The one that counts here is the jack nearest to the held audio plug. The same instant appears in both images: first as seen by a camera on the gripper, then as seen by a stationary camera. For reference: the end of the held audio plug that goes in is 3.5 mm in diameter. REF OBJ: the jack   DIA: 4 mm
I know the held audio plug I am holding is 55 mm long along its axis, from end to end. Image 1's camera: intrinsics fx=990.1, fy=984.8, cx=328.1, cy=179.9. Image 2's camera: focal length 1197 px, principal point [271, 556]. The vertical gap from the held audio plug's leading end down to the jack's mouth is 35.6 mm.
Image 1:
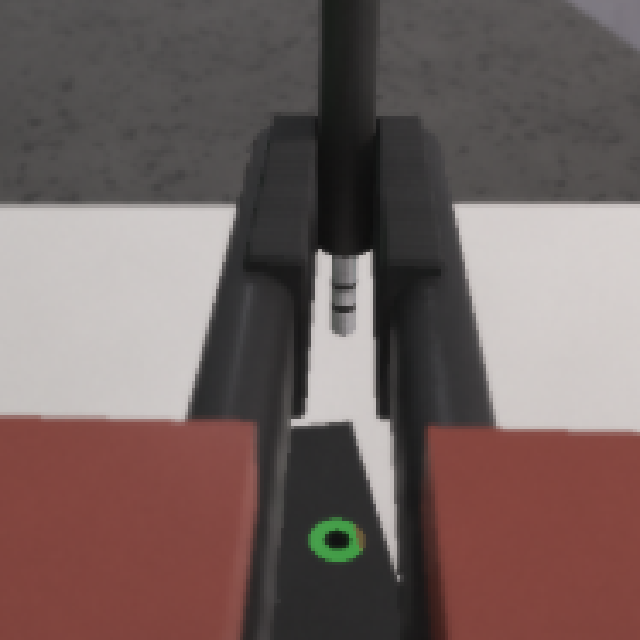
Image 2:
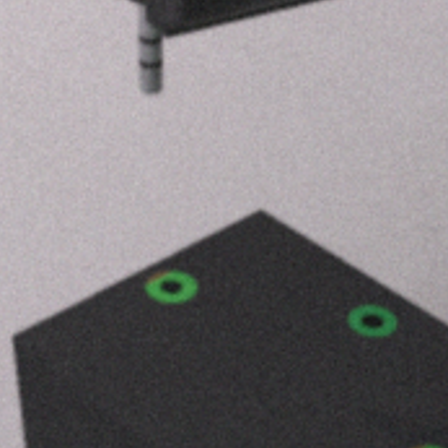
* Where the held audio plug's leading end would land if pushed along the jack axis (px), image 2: [152, 292]
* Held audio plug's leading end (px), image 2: [151, 91]
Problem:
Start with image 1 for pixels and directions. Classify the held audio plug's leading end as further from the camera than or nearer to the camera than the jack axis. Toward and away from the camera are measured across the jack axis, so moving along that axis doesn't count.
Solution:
Further
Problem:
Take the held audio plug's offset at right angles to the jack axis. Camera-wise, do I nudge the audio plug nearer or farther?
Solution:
nearer
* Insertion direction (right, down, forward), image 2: [-0.07, 0.66, 0.75]
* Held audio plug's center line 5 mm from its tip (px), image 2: [150, 58]
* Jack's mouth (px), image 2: [171, 287]
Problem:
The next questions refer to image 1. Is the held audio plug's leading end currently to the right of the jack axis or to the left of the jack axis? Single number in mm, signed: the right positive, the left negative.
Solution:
0.2
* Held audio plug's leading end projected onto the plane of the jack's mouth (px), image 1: [338, 522]
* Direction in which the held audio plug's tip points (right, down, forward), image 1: [-0.01, 0.90, 0.43]
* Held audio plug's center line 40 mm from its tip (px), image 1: [348, 59]
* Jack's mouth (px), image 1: [337, 540]
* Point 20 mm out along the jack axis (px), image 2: [172, 181]
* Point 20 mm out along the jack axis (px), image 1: [339, 436]
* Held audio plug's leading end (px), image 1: [342, 331]
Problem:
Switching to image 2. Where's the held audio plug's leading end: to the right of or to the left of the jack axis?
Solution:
Left
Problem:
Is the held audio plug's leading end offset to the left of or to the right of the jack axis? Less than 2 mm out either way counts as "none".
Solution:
Left
